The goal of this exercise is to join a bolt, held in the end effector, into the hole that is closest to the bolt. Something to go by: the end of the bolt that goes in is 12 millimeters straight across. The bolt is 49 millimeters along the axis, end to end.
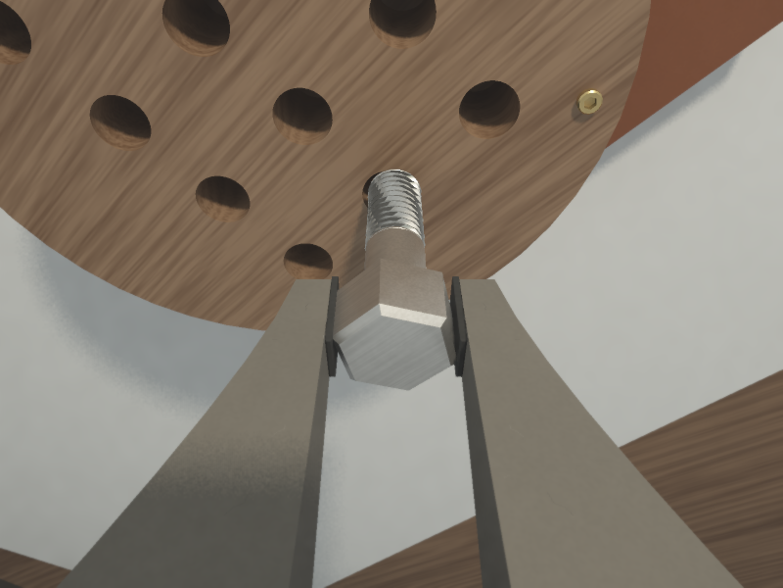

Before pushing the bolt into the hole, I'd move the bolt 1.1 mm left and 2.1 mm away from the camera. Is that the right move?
Yes. It's already straight, so go ahead.
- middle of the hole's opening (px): [389, 194]
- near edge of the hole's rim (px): [390, 170]
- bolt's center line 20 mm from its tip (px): [395, 246]
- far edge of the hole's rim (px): [389, 217]
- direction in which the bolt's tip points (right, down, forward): [0.00, -0.68, 0.74]
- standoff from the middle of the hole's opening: 1.6 mm
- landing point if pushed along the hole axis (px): [394, 187]
